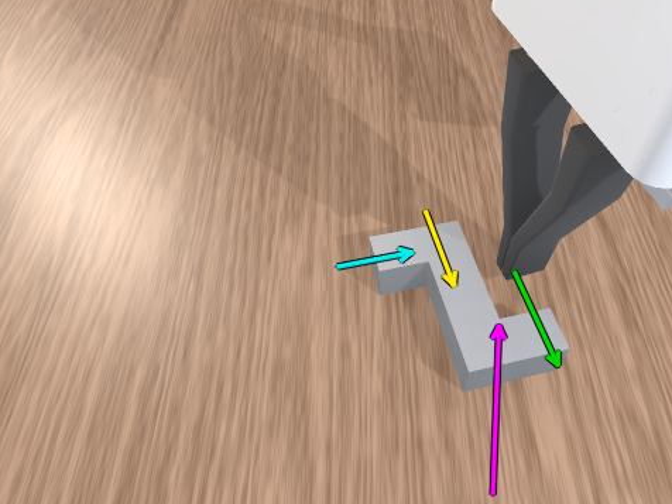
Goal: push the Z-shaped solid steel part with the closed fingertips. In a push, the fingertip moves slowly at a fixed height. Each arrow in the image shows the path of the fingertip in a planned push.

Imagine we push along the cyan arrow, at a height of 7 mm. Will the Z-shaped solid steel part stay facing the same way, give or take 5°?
No.
